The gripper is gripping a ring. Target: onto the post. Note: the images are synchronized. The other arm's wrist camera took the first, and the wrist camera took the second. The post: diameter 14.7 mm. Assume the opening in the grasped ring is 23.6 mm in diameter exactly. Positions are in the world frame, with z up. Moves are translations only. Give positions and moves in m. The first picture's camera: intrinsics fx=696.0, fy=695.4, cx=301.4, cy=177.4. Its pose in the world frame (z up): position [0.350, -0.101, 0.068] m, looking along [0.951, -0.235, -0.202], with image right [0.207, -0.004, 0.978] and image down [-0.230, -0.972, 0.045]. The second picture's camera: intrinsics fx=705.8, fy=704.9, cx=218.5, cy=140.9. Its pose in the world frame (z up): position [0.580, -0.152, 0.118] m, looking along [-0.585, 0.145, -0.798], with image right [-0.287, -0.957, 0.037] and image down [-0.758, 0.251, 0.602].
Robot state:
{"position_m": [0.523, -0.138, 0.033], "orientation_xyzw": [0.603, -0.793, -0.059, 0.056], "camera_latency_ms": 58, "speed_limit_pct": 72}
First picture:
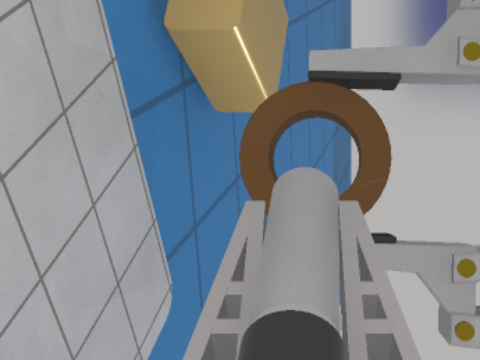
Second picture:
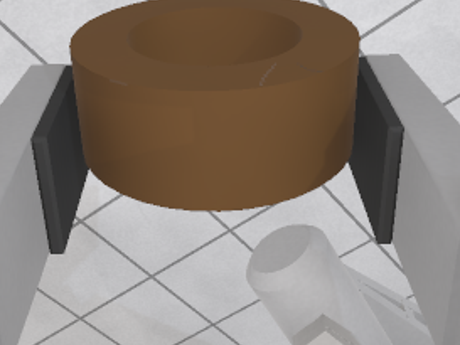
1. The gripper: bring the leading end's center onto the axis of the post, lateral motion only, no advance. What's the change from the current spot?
[-0.001, 0.002, -0.001]
